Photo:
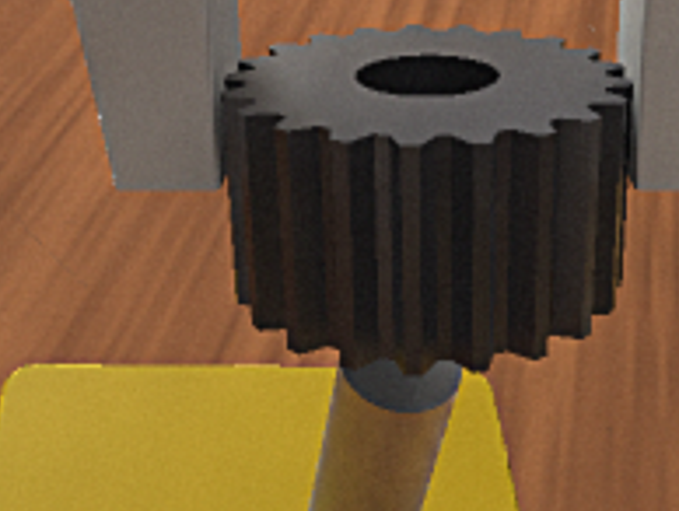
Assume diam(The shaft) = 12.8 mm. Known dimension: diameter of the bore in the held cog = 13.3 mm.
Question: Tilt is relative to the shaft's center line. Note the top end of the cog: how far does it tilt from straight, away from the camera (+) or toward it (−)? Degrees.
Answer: 15.6°
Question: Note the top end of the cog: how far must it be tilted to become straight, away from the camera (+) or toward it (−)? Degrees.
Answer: -15.6°
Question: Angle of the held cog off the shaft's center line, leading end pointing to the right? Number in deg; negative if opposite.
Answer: 13.2
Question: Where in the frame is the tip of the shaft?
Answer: [401, 362]
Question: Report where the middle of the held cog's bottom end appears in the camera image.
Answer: [428, 272]
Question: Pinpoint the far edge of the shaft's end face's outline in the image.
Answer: [412, 319]
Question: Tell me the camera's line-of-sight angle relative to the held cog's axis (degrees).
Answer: 63.0
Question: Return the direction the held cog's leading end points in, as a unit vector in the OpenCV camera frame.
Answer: [0.00, 0.94, 0.34]
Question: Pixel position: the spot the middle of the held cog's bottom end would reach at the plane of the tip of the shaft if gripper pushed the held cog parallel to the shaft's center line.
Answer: [407, 354]
